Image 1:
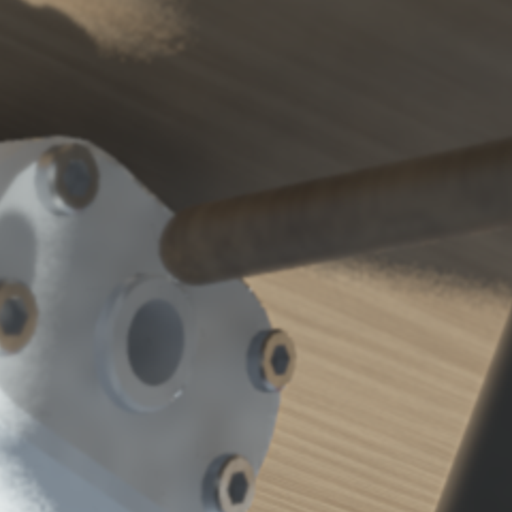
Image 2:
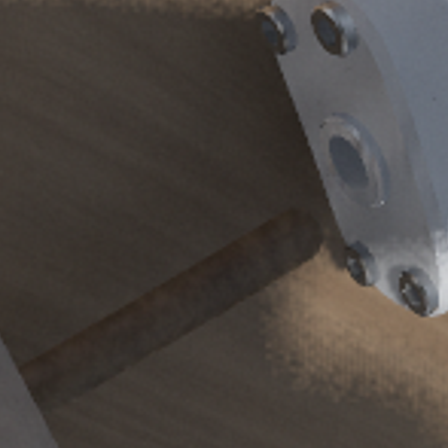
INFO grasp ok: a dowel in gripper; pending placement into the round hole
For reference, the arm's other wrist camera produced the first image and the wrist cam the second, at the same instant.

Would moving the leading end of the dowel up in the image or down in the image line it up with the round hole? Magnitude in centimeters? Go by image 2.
up, 0.39 cm

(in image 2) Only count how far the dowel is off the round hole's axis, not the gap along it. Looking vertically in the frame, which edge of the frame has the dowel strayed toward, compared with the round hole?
The bottom edge

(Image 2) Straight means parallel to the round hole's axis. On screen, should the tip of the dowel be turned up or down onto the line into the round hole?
down

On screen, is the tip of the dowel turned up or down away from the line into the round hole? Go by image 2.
up

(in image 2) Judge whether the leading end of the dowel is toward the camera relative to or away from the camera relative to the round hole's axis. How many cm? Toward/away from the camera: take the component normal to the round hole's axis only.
away, 0.66 cm

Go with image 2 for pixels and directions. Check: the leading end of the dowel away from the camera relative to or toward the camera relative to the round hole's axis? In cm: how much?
away, 0.66 cm

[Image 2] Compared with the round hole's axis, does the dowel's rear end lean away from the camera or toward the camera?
away
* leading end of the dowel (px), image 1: (169, 251)
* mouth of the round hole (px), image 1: (156, 342)
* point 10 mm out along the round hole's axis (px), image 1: (256, 337)
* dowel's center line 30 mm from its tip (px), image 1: (494, 185)
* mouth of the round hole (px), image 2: (348, 164)
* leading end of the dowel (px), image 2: (317, 222)
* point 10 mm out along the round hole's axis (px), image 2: (275, 205)
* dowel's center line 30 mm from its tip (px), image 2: (93, 356)
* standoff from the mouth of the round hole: 0.39 cm
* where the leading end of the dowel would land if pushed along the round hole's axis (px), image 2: (344, 207)
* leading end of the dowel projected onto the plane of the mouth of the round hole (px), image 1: (131, 254)
